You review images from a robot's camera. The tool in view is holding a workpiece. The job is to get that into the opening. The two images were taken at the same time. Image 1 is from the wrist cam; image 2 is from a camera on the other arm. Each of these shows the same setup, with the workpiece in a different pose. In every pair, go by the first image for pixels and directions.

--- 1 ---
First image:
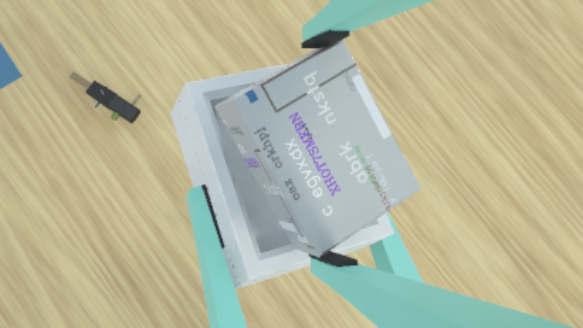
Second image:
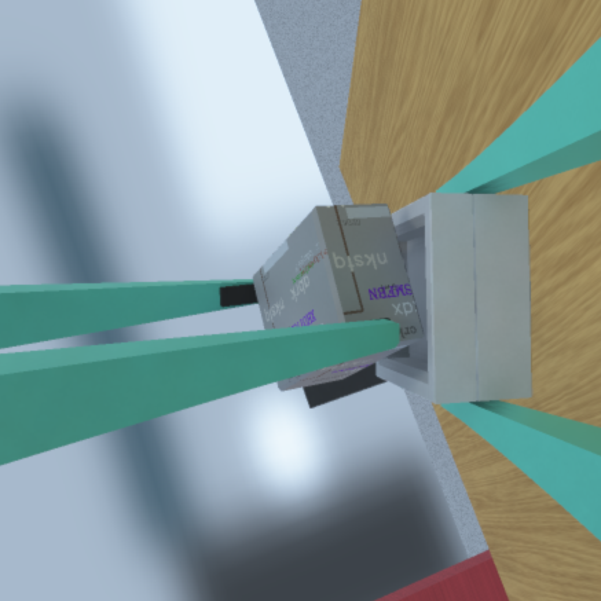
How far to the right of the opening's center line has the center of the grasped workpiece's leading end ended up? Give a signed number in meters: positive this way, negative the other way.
0.0004
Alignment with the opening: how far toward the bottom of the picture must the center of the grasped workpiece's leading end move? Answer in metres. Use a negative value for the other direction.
0.0004
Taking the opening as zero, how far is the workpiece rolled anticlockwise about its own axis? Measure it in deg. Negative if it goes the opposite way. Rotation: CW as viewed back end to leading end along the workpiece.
17
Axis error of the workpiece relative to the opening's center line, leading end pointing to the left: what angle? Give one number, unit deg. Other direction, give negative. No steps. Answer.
1
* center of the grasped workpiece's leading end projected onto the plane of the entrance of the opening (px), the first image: (292,157)
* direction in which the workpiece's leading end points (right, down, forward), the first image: [-0.31, 0.01, 0.95]

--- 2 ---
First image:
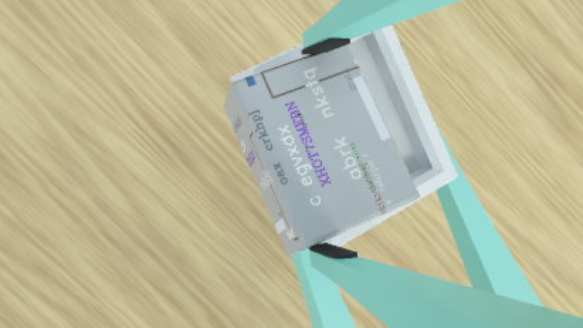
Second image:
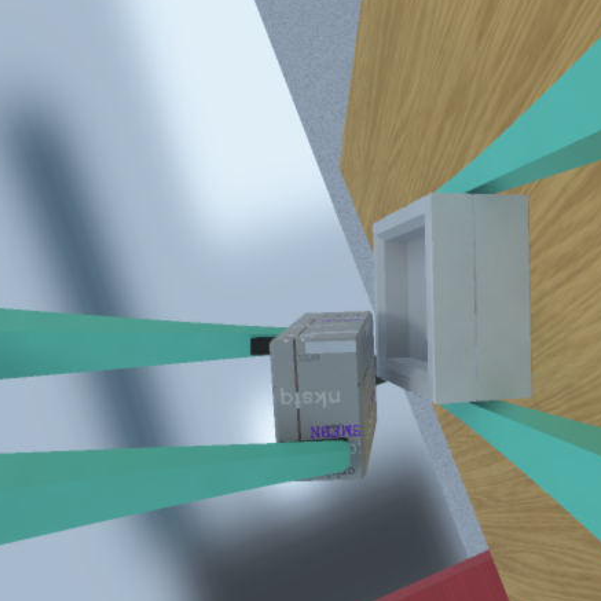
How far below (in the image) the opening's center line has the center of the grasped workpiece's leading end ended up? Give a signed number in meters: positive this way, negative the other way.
0.0088
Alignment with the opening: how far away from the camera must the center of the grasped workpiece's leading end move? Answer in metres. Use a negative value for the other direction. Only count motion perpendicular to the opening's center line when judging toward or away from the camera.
0.0200
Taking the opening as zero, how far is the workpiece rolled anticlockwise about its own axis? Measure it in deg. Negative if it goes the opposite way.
-6
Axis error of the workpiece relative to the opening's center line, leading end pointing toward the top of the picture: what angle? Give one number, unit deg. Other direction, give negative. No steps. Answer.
-15
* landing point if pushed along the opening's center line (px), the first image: (298,159)
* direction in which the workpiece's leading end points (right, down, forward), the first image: [-0.17, 0.26, 0.95]

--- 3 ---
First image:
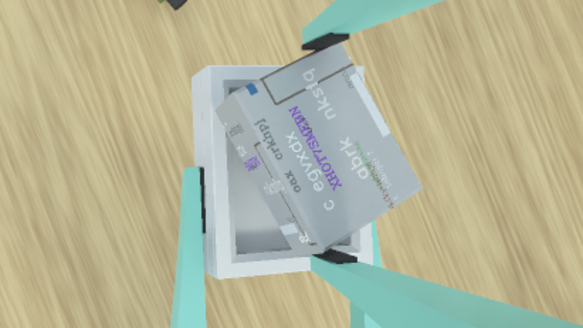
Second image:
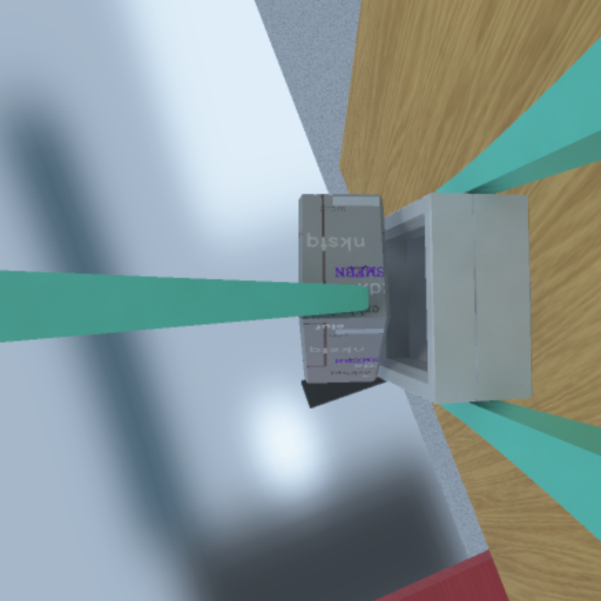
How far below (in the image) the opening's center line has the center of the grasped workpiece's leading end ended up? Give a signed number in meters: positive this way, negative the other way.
-0.0032
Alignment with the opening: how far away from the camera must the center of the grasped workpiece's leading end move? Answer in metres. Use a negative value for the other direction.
-0.0015
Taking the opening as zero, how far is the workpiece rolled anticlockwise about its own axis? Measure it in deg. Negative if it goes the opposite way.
26
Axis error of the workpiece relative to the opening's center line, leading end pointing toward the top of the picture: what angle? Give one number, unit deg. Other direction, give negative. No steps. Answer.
-8
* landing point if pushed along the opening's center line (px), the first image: (298,156)
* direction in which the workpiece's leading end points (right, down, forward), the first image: [-0.31, 0.18, 0.93]

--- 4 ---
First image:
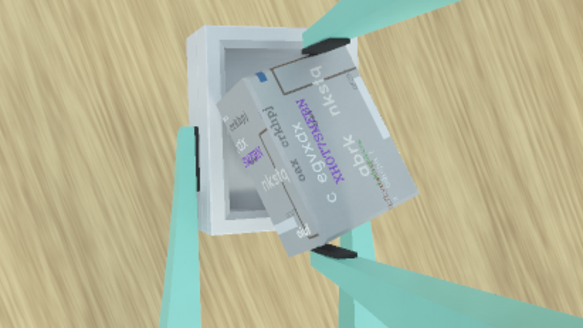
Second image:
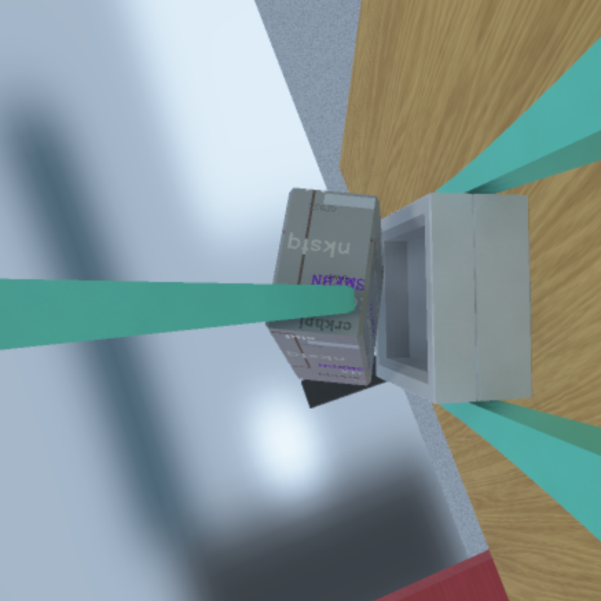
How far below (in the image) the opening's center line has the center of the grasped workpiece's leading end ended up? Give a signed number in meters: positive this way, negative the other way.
0.0088
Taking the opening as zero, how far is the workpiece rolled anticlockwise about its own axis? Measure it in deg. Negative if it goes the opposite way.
20
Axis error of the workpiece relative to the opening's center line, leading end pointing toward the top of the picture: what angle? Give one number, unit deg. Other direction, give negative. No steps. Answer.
-17
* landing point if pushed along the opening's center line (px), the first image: (288,159)
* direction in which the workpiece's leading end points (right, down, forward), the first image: [-0.42, 0.29, 0.86]
